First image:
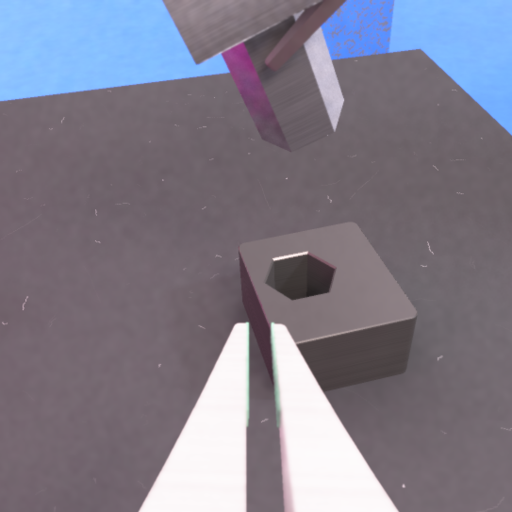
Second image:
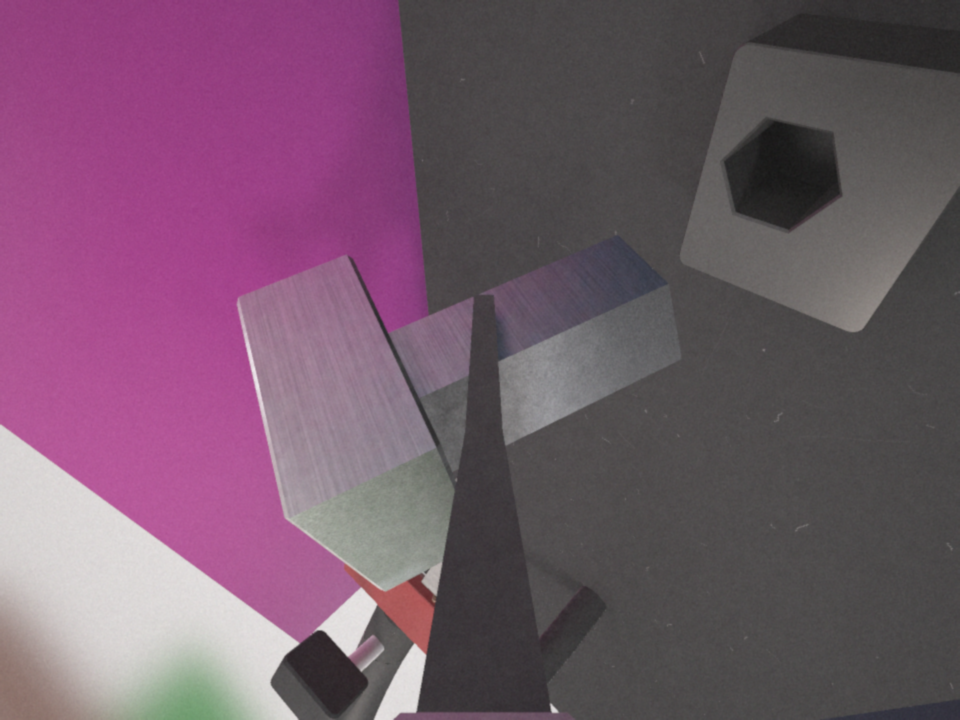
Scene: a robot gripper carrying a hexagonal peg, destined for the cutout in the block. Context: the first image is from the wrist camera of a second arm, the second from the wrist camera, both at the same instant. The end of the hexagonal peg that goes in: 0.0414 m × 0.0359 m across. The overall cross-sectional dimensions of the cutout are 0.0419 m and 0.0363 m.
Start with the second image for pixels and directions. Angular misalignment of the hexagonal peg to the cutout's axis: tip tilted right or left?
right
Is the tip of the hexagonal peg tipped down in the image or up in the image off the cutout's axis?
up
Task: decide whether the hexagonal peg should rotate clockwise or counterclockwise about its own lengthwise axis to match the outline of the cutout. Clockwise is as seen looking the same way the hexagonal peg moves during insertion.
counterclockwise
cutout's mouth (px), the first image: [300, 274]
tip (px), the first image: [302, 120]
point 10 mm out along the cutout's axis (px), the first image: [300, 261]
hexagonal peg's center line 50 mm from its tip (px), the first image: [265, 27]
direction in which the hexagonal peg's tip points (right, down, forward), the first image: [0.40, 0.55, 0.73]
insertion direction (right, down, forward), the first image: [0.08, 0.75, 0.66]
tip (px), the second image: [632, 306]
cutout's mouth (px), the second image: [777, 177]
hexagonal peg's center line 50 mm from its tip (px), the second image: [469, 381]
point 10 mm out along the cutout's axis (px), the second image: [765, 188]
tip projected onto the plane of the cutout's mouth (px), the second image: [777, 177]
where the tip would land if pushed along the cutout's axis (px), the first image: [300, 274]
